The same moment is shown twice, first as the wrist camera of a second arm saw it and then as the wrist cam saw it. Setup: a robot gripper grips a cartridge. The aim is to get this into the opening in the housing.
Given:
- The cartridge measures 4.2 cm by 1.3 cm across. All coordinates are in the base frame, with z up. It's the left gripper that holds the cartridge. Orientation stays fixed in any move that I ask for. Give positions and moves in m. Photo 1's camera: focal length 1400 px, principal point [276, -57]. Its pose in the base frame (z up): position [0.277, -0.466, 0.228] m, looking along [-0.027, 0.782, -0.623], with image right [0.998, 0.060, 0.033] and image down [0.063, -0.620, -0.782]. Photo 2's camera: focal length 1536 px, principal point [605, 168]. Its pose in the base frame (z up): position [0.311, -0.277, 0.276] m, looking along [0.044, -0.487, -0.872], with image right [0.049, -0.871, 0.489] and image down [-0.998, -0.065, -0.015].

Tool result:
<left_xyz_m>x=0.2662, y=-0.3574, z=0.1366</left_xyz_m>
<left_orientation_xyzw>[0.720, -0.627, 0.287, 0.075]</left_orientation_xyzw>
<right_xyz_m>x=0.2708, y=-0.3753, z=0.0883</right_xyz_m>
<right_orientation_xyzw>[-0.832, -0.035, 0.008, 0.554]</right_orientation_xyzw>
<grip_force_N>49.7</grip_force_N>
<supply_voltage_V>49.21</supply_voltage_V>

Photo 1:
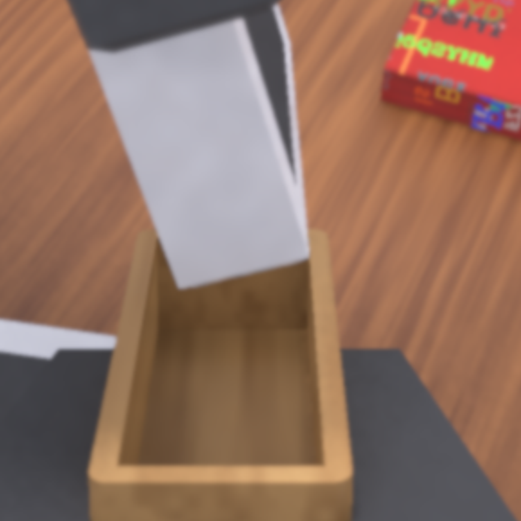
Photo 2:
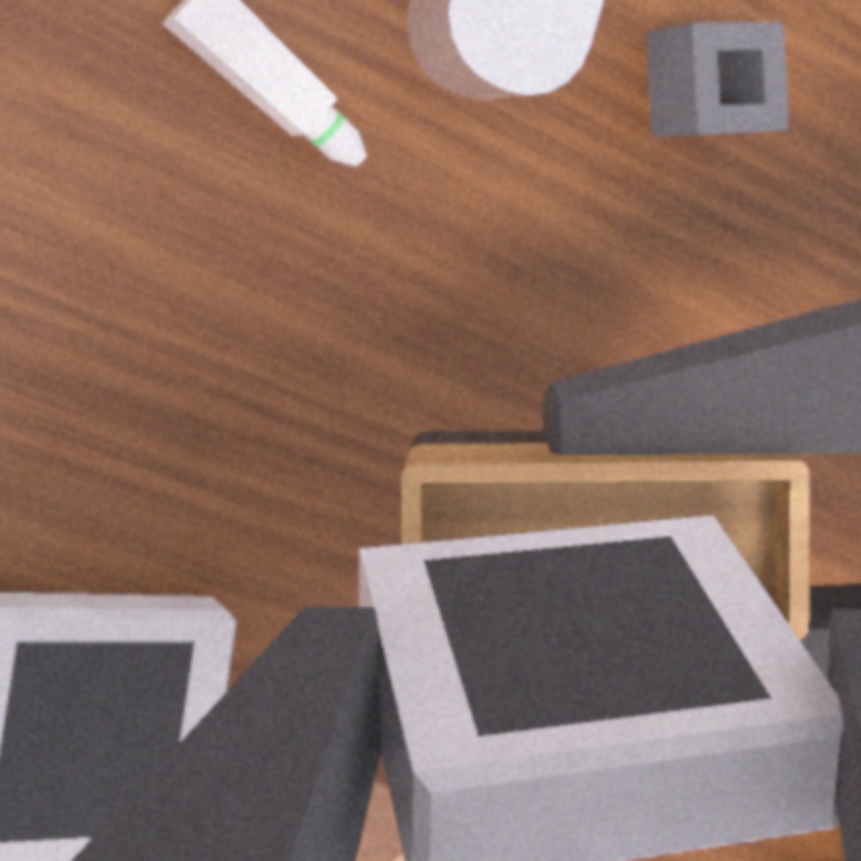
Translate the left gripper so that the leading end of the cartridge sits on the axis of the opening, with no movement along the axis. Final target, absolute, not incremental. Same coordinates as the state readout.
x=0.2650, y=-0.3658, z=0.1405

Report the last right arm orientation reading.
[-0.832, -0.035, 0.008, 0.554]
